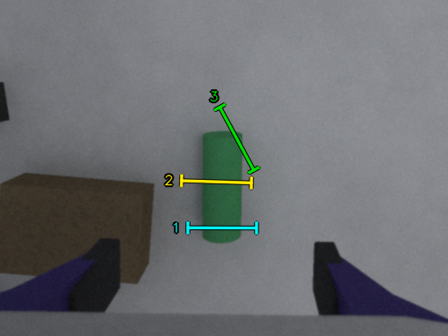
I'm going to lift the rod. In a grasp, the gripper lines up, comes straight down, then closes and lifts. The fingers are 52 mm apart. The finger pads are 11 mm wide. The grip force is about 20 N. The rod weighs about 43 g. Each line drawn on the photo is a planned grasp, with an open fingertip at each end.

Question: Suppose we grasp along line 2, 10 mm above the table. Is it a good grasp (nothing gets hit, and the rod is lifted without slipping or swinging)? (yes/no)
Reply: yes
